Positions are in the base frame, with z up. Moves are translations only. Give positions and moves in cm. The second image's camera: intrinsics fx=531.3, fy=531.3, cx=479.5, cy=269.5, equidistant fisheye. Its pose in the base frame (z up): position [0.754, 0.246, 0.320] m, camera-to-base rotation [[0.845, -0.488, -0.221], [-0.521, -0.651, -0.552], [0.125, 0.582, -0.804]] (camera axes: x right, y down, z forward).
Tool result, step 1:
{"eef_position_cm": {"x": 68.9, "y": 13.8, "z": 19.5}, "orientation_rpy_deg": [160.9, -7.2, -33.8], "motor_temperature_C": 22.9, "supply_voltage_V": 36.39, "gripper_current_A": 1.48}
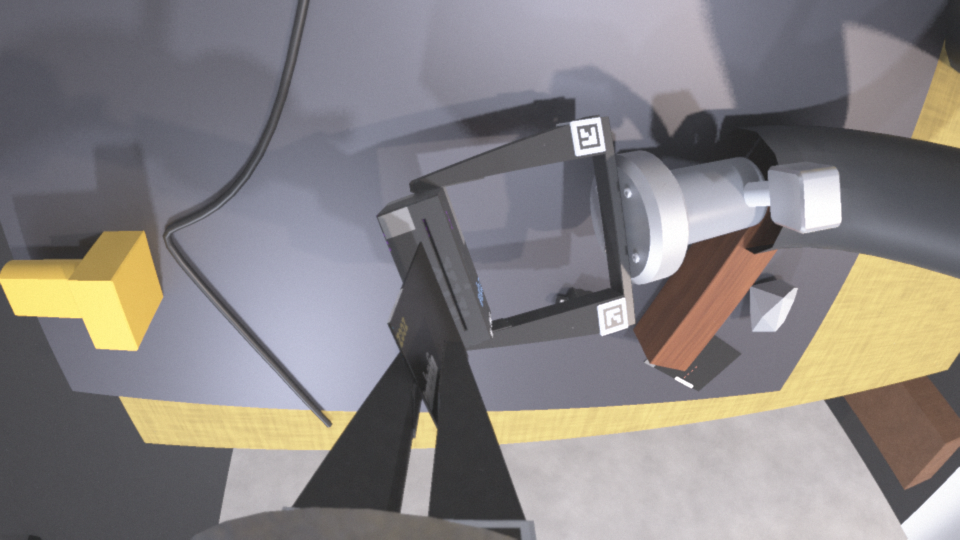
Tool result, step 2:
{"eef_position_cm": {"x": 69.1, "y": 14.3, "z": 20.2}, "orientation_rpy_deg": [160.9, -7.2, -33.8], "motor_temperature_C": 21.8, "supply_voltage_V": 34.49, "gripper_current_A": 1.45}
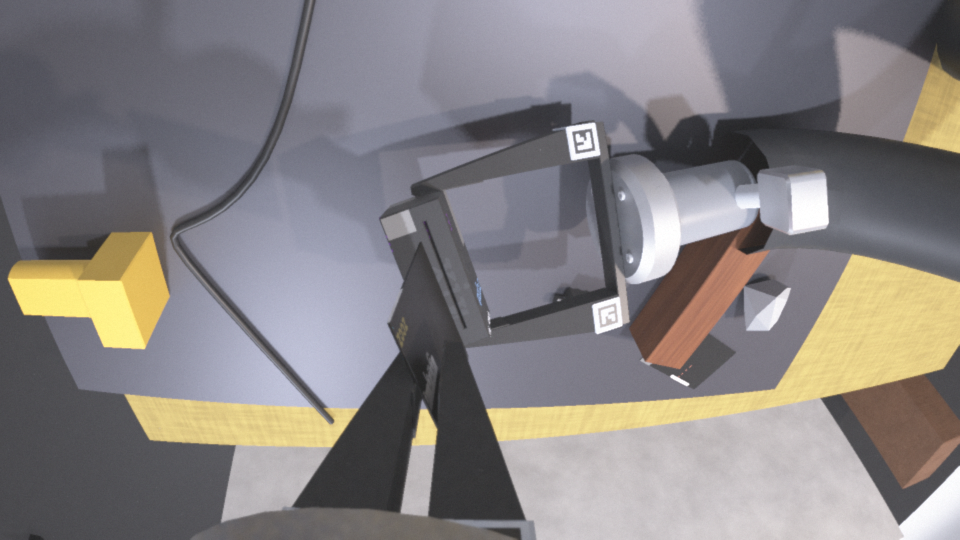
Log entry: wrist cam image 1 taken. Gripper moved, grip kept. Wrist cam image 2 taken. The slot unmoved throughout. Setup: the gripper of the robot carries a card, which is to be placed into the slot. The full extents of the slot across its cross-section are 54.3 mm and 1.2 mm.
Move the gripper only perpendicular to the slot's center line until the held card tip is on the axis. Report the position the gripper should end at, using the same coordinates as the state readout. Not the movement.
{"x": 69.2, "y": 14.6, "z": 20.1}
